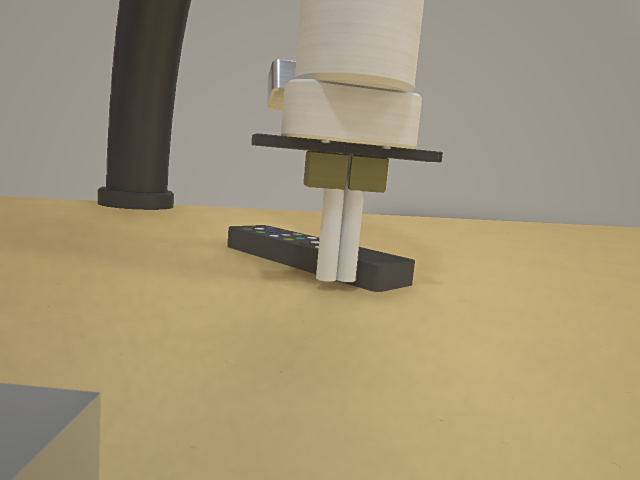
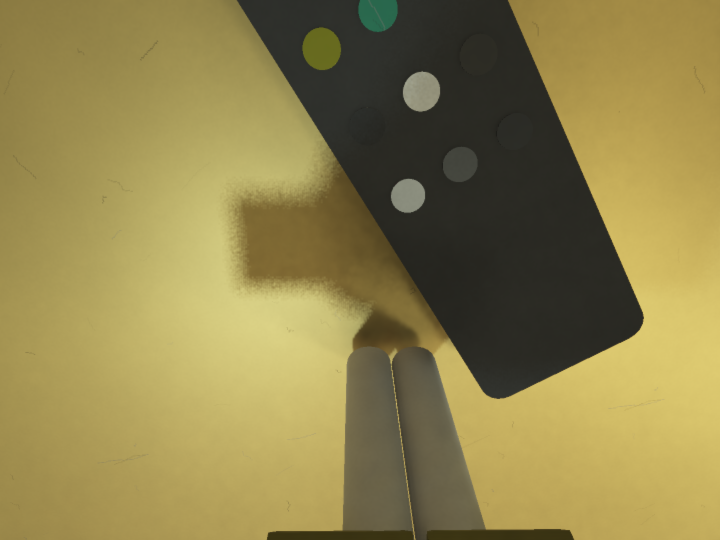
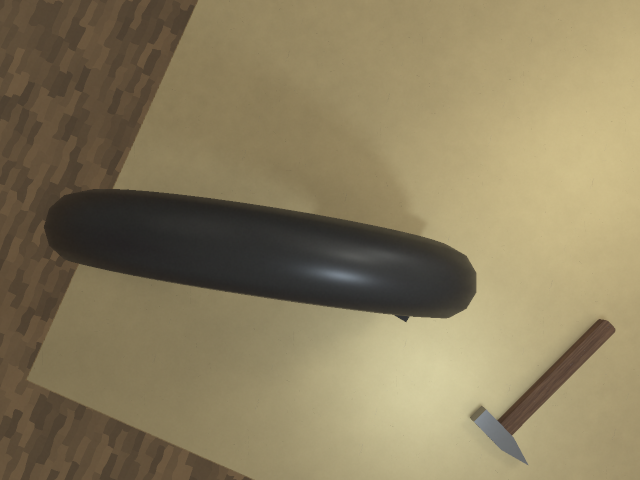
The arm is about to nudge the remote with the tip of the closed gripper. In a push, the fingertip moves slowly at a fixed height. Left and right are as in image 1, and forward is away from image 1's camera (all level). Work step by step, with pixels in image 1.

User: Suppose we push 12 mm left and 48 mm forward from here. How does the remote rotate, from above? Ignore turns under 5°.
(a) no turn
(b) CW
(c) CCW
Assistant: Center of mass: (310, 252)
Path: (335, 279) to (316, 261)
Looking along the push, its line passes 1 mm left of the center of mass.
The fingertip meets that side 58° from head-on, so it slides along it, and the force ends up right of the center of mass.
That turns it counterclockwise.
Answer: c
